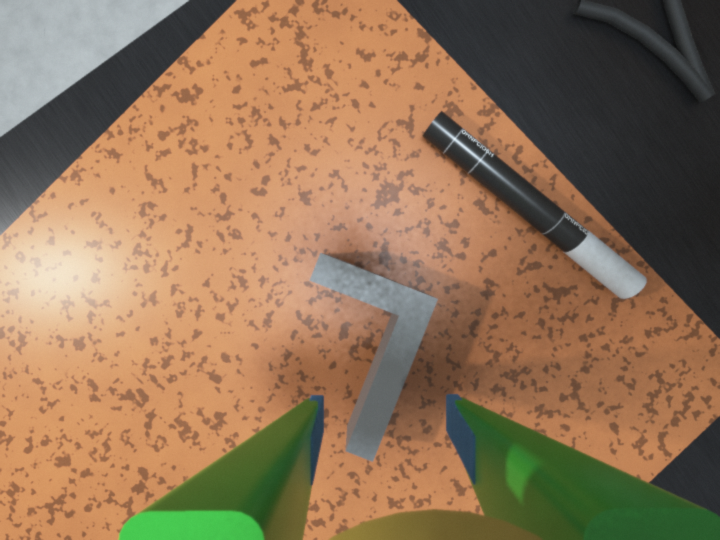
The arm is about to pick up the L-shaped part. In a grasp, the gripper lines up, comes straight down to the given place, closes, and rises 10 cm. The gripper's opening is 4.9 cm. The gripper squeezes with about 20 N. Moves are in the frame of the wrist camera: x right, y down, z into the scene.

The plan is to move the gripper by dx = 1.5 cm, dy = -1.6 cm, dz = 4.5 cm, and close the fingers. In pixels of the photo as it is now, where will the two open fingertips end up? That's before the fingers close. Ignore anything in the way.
[360, 348] and [453, 348]

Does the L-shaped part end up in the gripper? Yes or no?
Yes

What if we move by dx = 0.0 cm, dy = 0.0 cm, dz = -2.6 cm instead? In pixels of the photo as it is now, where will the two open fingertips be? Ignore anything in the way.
[316, 443] and [463, 442]

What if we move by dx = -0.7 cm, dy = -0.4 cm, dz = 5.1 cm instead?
[320, 369] and [410, 369]

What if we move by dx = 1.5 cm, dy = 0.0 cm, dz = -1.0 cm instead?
[362, 423] and [493, 423]

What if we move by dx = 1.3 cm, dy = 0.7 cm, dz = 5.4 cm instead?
[356, 387] and [446, 387]

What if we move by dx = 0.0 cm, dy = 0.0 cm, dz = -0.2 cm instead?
[323, 414] and [446, 414]

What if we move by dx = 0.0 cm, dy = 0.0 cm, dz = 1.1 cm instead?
[326, 404] and [439, 403]

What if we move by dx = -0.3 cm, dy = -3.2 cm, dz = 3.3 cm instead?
[325, 321] and [424, 320]

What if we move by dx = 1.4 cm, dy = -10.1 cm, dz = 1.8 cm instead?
[358, 174] and [466, 173]
